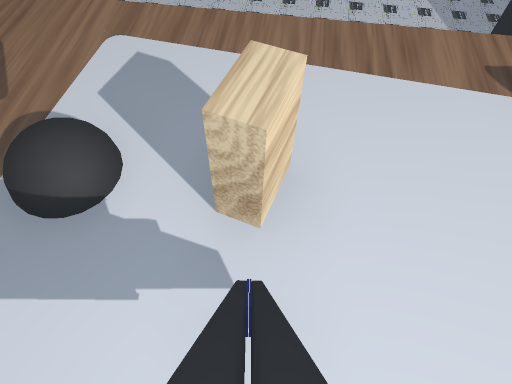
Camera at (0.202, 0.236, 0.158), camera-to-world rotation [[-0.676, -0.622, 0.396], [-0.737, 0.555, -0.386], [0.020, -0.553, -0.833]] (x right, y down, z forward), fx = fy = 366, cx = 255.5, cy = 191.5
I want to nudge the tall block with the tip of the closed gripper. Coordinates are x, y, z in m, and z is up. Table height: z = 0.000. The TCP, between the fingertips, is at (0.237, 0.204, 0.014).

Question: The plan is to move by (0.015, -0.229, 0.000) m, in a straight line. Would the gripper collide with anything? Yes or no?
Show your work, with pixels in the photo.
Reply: Path of the gripper's tip: (248, 292) to (491, 46)
Height above the table: 0.014 m to 0.014 m
Nothing is in the way.
Answer: No

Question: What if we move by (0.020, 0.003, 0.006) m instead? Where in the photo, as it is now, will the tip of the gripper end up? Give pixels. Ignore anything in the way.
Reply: (210, 255)

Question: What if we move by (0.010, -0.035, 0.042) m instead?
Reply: (303, 168)

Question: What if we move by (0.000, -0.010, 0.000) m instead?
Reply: (266, 277)

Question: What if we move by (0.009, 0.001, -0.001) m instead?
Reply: (232, 280)

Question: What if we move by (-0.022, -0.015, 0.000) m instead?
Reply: (315, 308)

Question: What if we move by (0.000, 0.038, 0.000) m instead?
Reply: (170, 362)
